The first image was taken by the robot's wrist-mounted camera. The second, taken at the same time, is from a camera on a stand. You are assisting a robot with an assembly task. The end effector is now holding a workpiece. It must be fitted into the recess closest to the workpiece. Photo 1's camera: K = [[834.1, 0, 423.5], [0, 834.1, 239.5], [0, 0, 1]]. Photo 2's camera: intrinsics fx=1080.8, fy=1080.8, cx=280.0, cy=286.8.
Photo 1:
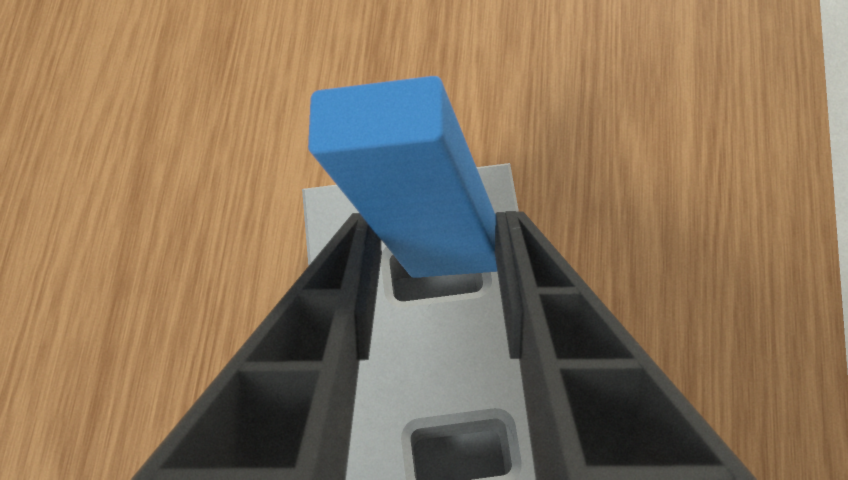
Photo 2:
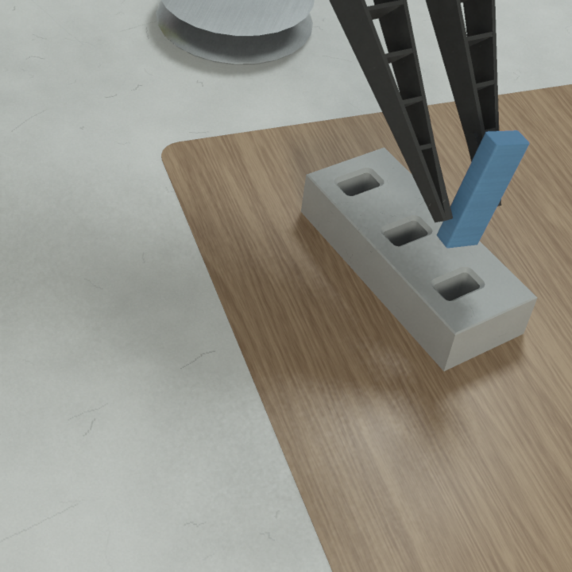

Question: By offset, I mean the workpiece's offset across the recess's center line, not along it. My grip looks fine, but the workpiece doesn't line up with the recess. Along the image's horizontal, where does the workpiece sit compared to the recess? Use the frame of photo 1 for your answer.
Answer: To the right of it.
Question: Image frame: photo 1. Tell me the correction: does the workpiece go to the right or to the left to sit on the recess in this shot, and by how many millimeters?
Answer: To the left, 3.6 millimeters
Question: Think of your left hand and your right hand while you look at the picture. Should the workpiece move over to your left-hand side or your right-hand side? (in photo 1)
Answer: It should move over to the left-hand side.
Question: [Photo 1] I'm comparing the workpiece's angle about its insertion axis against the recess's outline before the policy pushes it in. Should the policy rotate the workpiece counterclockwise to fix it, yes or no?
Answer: Yes.
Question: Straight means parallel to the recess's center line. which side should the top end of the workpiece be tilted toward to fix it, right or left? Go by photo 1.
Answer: right
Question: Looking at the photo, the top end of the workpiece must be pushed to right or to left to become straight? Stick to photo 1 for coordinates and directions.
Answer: right
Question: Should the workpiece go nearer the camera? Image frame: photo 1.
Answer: No
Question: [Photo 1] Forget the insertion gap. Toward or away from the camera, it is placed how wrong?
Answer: Too much toward the camera
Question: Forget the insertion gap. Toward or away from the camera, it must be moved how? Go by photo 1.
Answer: Away from the camera
